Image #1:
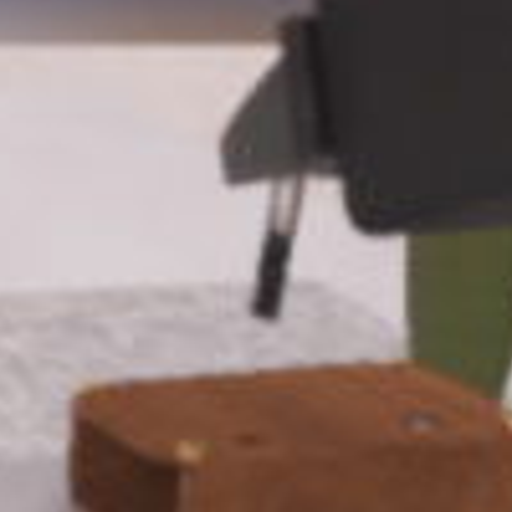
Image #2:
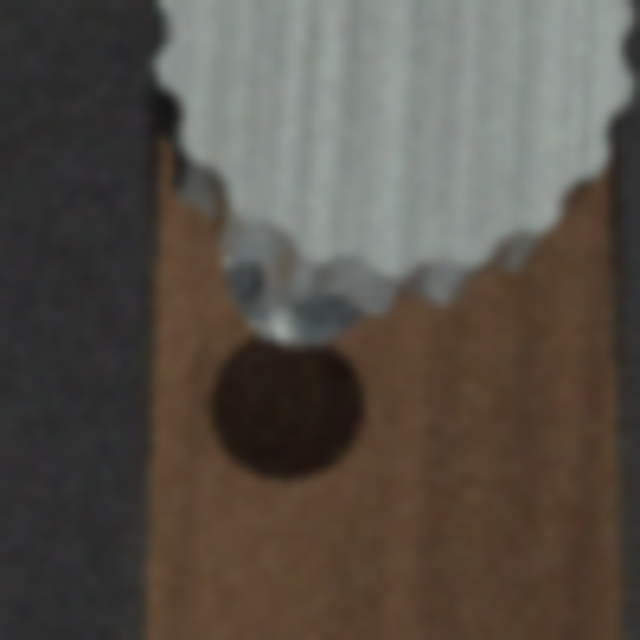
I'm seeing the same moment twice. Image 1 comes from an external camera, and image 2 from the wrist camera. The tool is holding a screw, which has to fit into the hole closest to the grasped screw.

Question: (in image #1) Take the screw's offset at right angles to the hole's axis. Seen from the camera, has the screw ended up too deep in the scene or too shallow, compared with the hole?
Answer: Too deep
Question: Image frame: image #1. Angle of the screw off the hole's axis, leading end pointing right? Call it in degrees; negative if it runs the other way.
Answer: -5
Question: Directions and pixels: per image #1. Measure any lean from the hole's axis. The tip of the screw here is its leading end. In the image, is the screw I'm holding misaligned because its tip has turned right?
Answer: No
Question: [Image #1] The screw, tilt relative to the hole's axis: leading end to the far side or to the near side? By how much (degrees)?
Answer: Near side, 3°
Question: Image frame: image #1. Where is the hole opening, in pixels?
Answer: (251, 436)
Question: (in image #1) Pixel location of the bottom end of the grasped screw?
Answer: (263, 317)
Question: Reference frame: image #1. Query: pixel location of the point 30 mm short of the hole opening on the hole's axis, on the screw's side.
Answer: (265, 272)
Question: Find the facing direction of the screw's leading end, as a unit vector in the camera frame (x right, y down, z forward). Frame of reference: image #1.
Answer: [-0.15, 0.94, 0.31]
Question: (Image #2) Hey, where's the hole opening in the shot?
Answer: (286, 401)
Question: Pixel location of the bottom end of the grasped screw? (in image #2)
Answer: (301, 269)
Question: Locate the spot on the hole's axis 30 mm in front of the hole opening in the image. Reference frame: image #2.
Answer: (267, 239)
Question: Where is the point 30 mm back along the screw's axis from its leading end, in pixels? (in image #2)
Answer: (389, 59)
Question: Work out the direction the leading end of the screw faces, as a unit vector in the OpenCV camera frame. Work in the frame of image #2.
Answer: [-0.11, 0.23, 0.97]
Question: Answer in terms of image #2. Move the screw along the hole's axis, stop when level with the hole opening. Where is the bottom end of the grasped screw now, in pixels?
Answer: (311, 381)
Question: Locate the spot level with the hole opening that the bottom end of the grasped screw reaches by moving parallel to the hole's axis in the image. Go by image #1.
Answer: (253, 434)
